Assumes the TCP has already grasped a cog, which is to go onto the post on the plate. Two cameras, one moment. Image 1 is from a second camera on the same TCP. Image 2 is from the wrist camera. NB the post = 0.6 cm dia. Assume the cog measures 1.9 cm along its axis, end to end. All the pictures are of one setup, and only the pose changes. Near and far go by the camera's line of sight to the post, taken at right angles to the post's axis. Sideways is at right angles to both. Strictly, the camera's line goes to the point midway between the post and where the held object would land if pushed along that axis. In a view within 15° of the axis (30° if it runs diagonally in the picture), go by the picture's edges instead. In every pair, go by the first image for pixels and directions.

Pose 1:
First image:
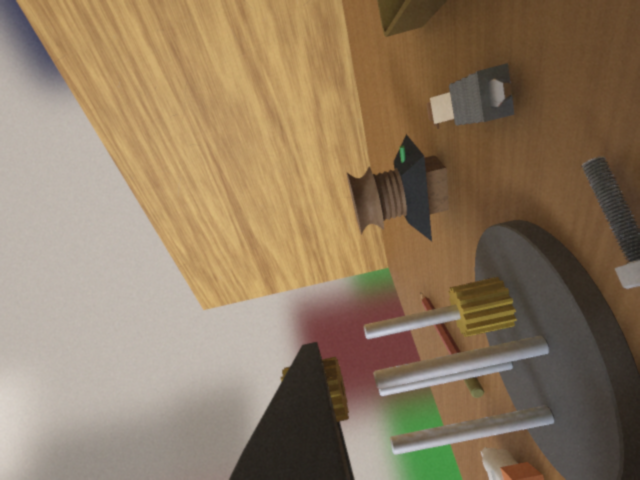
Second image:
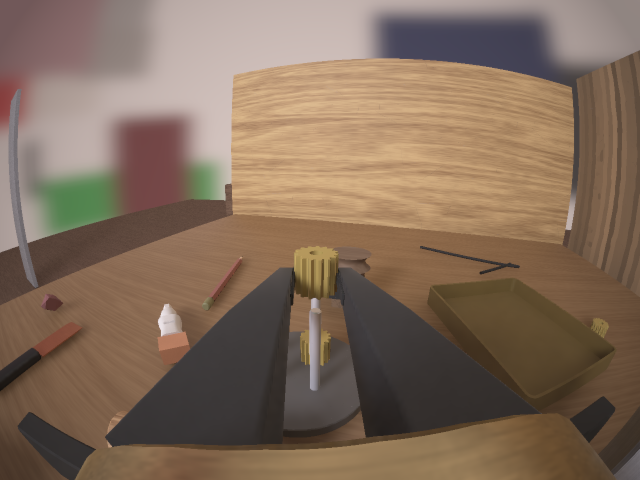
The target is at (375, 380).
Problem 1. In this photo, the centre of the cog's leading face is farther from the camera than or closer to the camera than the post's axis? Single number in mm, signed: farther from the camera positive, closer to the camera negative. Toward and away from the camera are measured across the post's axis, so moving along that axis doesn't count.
0.0

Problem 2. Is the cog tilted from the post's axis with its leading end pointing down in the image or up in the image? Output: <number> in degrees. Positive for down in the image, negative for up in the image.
0

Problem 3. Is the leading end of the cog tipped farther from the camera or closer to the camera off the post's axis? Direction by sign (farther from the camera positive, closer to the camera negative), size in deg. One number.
0

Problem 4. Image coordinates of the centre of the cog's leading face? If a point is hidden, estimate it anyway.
(342, 387)

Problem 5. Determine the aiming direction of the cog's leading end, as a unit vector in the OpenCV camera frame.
[0.97, -0.23, -0.07]

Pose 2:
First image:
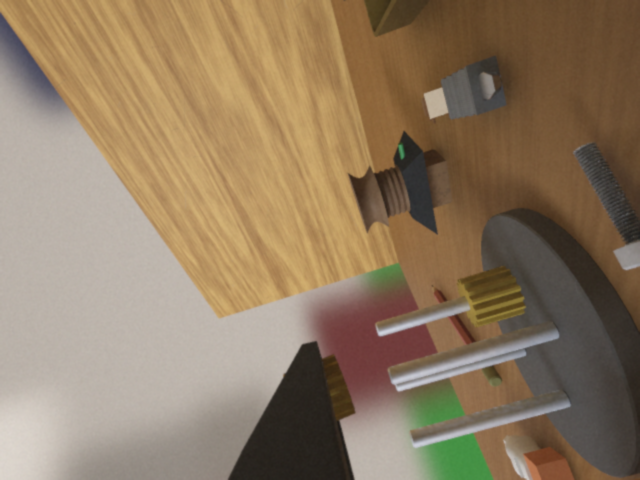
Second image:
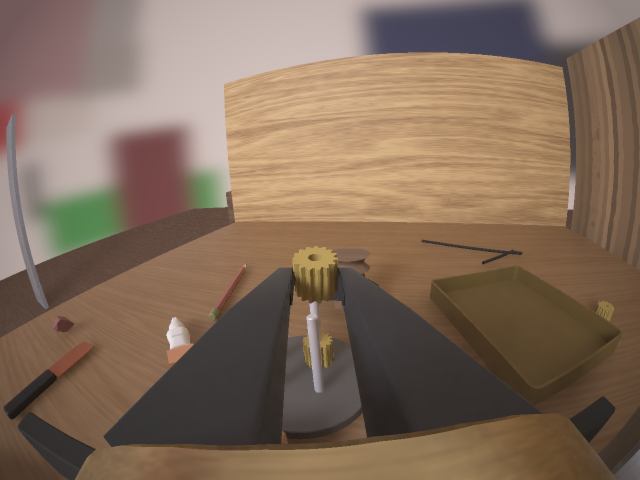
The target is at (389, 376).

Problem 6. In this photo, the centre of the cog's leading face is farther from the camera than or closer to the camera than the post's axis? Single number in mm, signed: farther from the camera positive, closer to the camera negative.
-2.7

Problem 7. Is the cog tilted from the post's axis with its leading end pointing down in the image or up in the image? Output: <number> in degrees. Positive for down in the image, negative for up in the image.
-6

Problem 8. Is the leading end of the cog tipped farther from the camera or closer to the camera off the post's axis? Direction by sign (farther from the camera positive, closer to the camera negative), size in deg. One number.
11

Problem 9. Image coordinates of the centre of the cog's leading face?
(344, 382)

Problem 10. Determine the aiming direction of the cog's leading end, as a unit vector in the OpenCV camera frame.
[0.94, -0.33, 0.12]

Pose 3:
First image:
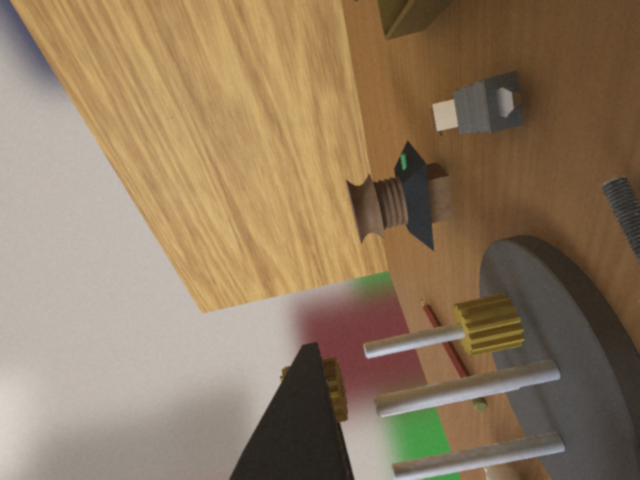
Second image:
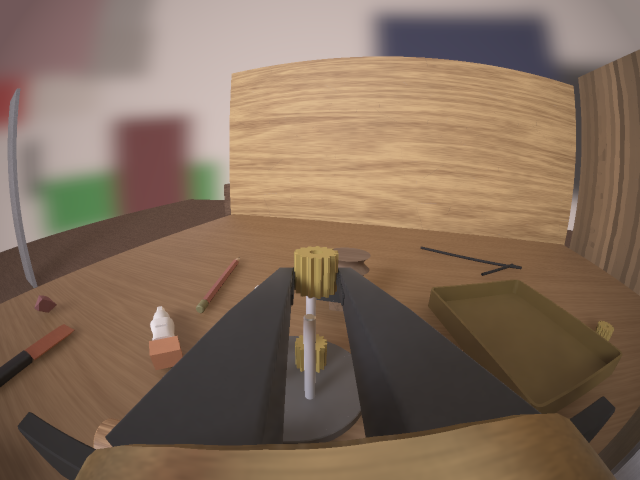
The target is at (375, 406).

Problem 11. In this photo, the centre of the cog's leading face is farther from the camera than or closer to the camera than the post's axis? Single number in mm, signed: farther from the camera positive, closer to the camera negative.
4.6

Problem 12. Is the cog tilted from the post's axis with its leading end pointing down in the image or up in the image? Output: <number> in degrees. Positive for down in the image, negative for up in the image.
2

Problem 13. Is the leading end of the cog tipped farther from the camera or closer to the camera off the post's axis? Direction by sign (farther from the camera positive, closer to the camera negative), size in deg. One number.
-2

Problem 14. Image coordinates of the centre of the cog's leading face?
(341, 388)

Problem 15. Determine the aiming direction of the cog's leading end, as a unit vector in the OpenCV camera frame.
[0.97, -0.22, -0.10]

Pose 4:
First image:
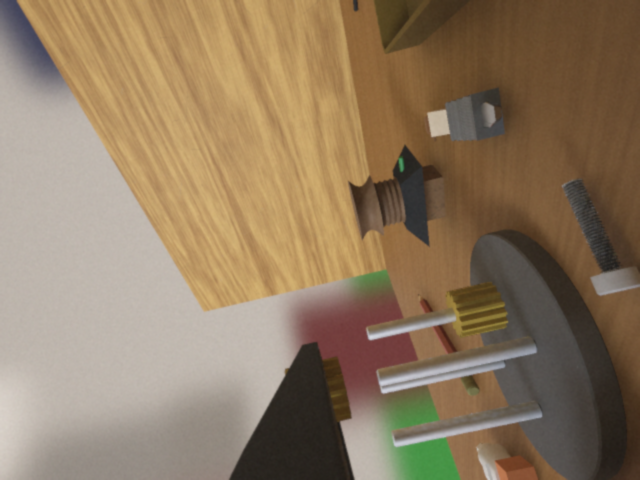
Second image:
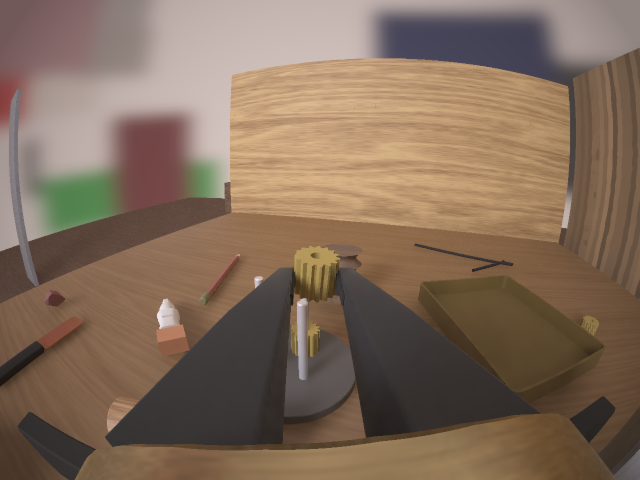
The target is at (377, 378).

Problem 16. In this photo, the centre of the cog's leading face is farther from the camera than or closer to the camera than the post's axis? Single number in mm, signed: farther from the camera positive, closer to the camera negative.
-10.7

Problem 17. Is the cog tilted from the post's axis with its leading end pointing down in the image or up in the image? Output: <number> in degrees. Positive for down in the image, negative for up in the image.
-2

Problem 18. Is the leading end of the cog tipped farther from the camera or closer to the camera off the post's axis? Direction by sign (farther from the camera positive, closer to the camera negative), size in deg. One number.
8

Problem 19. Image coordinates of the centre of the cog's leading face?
(344, 386)

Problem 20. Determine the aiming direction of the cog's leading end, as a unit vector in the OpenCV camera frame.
[0.97, -0.21, 0.08]
